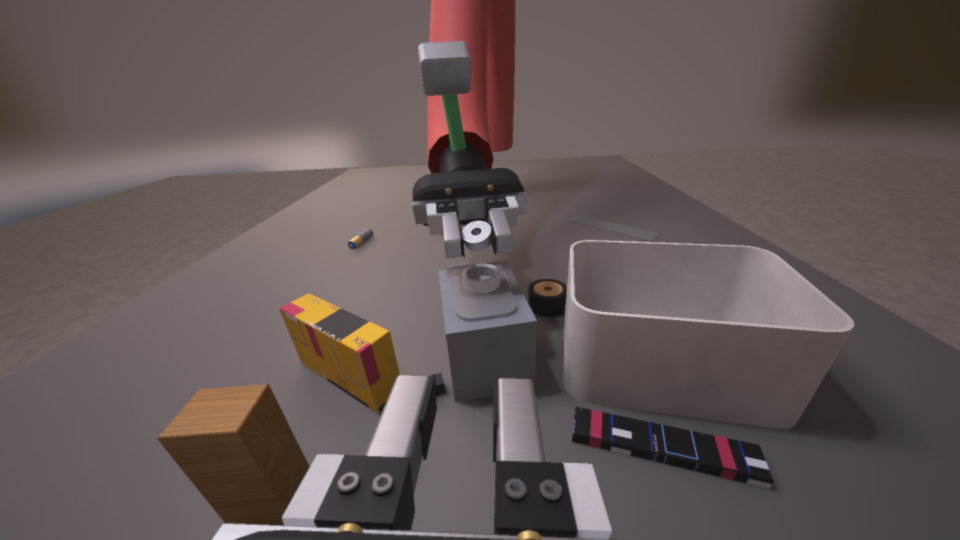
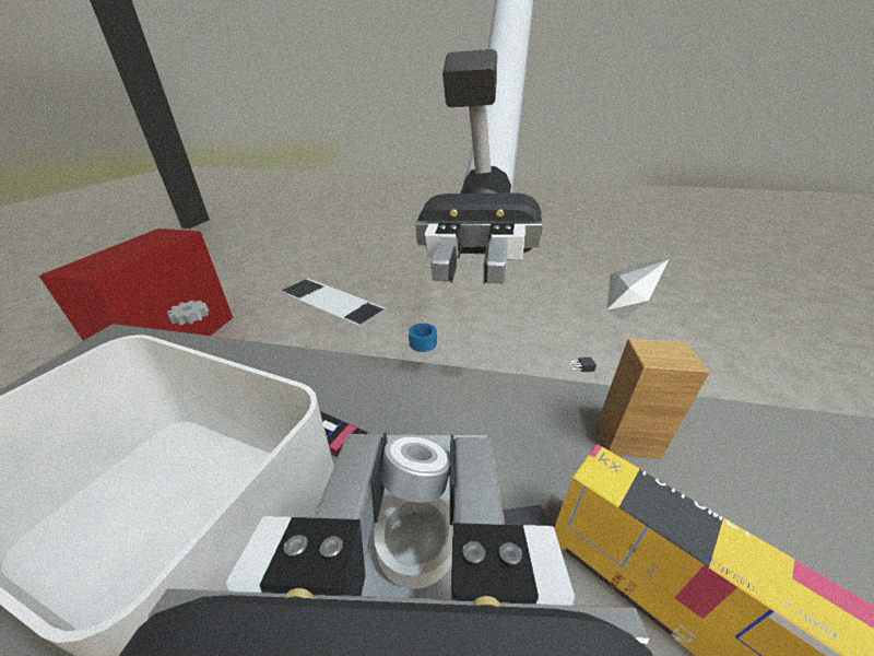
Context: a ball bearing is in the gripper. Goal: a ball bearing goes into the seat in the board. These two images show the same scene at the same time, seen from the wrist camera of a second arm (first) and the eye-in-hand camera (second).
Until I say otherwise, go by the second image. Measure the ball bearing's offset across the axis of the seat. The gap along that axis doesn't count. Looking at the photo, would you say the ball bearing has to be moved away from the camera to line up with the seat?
No
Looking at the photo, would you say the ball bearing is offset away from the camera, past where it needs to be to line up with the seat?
Yes
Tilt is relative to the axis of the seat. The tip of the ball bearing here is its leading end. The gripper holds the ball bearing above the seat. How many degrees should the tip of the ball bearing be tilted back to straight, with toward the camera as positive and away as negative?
-20°
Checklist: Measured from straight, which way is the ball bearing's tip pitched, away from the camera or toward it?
The tip is pitched 20° toward the camera.
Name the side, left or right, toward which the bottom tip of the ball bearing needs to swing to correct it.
right
